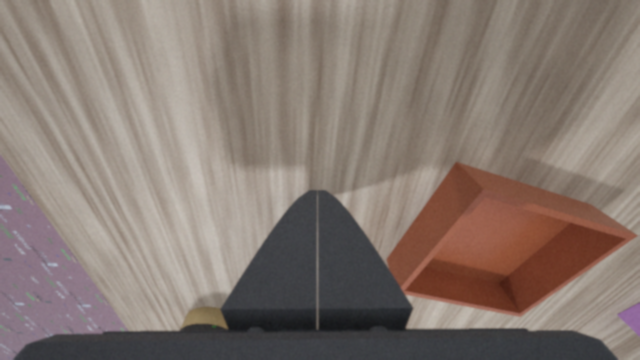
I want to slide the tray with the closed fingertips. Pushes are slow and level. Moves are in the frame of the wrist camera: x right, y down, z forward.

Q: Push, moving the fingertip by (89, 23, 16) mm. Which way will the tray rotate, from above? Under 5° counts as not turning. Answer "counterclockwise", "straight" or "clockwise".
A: straight

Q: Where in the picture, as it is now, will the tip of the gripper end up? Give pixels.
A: (448, 228)

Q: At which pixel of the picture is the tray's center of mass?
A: (488, 244)

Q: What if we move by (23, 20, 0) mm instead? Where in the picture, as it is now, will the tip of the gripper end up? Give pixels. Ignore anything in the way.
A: (355, 229)

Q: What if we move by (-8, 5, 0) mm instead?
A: (304, 204)

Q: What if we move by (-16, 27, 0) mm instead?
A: (292, 240)

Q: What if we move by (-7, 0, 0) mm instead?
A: (305, 196)
